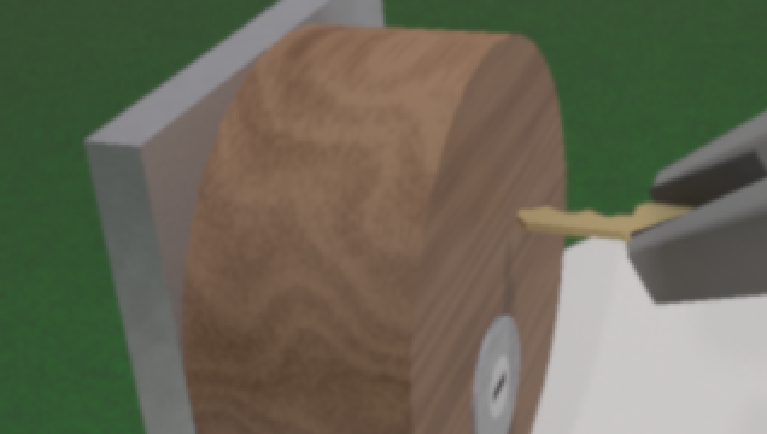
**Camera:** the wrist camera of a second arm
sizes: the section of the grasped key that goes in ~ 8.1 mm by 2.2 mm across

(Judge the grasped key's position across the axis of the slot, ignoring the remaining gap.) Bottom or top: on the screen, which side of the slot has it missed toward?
top
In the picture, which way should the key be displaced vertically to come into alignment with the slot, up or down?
Down
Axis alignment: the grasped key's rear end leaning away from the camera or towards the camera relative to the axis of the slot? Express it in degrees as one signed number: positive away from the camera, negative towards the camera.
0
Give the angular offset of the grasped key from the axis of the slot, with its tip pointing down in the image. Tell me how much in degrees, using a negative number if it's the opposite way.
0
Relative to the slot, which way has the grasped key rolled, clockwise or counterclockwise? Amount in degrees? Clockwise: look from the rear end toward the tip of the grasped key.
Can't tell exactly from this view: somewhere between 25° clockwise and 7° counterclockwise. A closer look or another angle would help.
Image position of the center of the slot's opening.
(499, 386)
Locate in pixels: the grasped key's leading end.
(518, 216)
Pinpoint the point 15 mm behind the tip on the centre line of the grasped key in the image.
(583, 222)
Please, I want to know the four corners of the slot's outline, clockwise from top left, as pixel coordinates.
(504, 369), (505, 380), (493, 403), (492, 393)
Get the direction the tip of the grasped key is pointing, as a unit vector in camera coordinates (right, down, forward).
[-0.95, -0.08, 0.29]
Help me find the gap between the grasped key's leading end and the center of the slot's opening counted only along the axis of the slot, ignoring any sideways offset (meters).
0.0012
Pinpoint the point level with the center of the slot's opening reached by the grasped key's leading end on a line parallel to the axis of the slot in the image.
(513, 215)
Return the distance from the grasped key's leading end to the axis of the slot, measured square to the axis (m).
0.0387
